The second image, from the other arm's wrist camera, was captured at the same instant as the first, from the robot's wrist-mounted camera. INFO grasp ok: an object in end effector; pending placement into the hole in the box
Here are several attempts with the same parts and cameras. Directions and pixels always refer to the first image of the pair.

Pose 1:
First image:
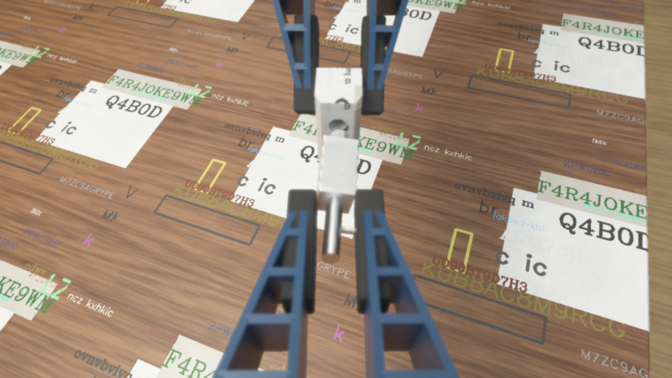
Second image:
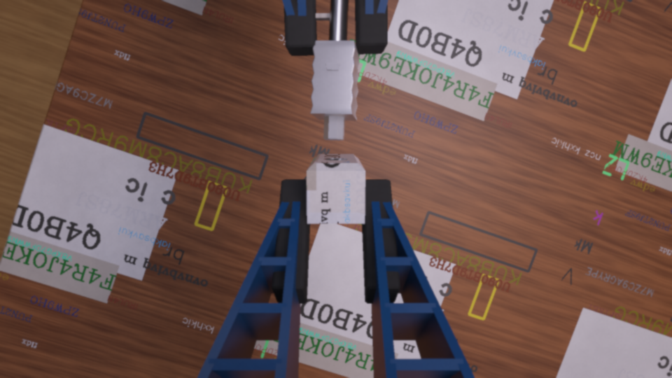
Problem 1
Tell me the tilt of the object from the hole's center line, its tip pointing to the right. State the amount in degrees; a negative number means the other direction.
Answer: +2
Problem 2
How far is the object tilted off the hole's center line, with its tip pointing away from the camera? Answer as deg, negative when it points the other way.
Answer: -7
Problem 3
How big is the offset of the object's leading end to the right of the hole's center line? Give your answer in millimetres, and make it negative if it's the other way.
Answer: +0.8
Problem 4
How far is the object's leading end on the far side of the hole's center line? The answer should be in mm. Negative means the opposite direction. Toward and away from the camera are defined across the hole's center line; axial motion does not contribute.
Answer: -1.5
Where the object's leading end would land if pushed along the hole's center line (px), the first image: (340, 122)
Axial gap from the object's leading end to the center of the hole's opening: 5.7 mm

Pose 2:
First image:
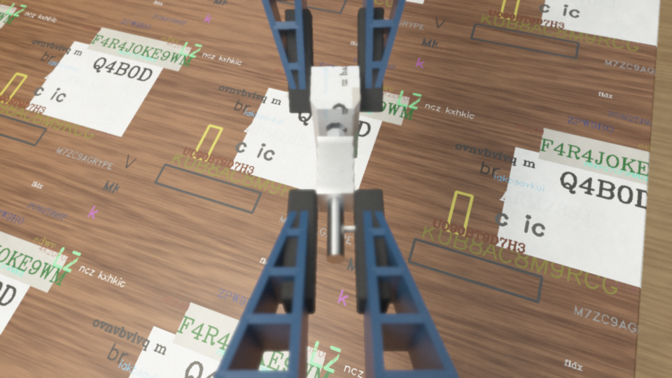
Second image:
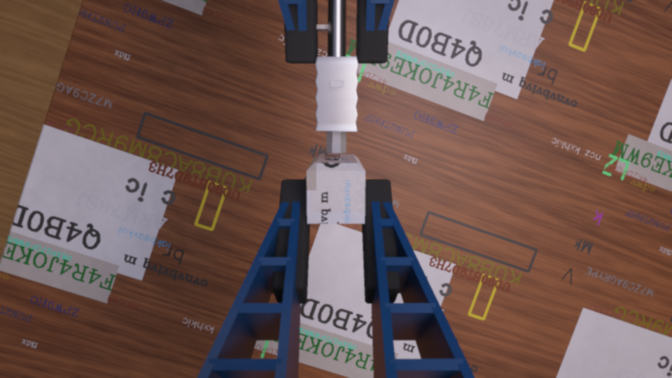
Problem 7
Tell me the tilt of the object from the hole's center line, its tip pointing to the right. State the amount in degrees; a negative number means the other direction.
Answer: 0
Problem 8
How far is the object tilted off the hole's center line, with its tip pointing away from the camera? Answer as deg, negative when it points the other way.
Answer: 0
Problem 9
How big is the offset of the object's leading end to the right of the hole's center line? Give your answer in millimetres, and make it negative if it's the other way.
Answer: +0.1
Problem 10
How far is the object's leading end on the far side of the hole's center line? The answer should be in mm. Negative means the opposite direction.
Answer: 0.0
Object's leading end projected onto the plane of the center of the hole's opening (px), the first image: (335, 128)
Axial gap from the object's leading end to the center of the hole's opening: 1.9 mm
